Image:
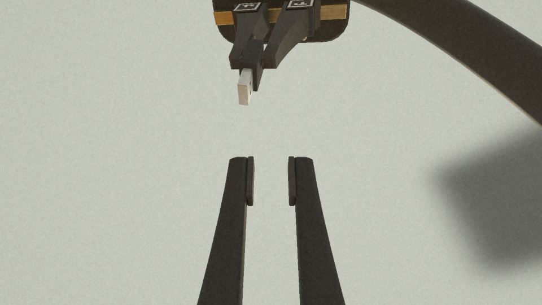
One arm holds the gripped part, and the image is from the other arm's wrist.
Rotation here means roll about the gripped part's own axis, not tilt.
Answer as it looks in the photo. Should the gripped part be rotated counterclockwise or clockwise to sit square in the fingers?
Counterclockwise
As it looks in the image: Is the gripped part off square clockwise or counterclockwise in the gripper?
Clockwise
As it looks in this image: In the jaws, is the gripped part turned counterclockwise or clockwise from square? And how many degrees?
Clockwise, 9°
